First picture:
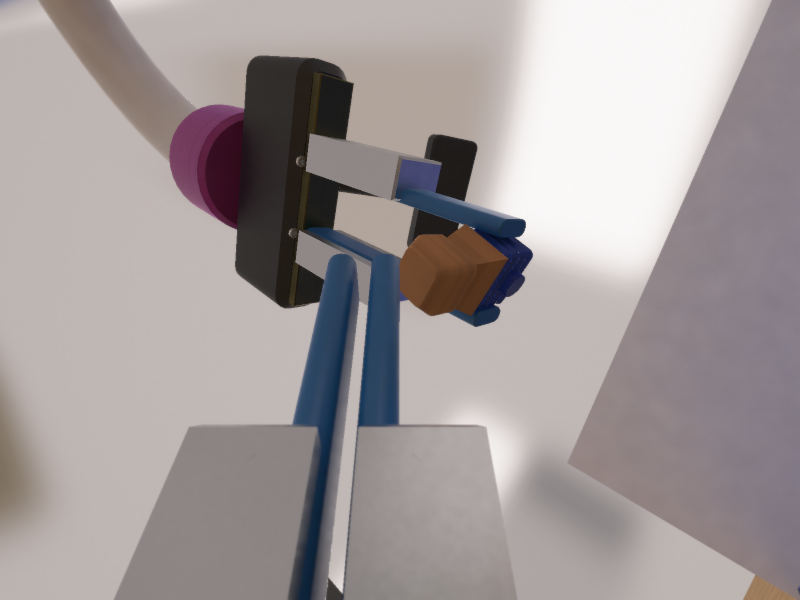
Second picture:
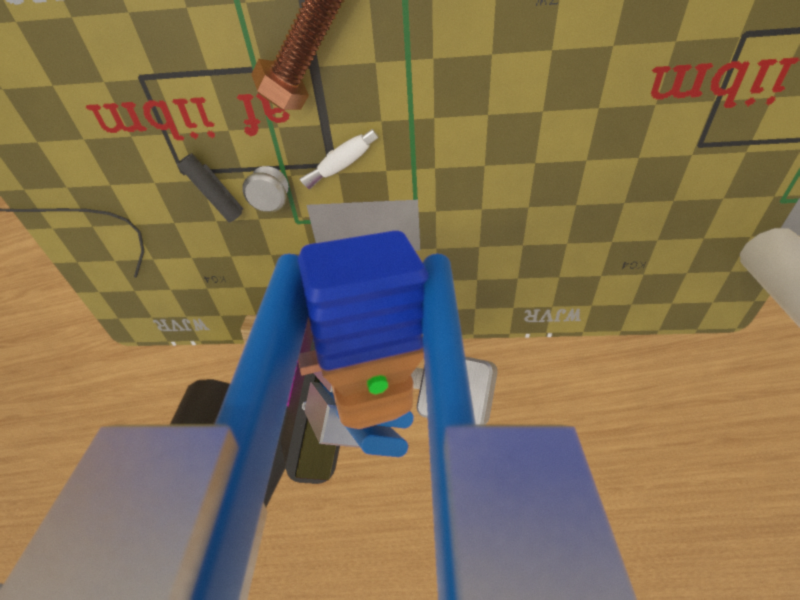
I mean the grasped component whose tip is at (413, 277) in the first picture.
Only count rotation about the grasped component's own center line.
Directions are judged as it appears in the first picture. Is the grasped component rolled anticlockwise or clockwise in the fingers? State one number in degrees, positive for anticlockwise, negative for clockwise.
-18
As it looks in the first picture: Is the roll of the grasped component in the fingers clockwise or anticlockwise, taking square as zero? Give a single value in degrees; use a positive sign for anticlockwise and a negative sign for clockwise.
-18
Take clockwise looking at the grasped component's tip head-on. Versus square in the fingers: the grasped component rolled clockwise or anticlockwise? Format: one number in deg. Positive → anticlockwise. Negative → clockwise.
-18
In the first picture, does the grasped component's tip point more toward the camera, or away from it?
toward
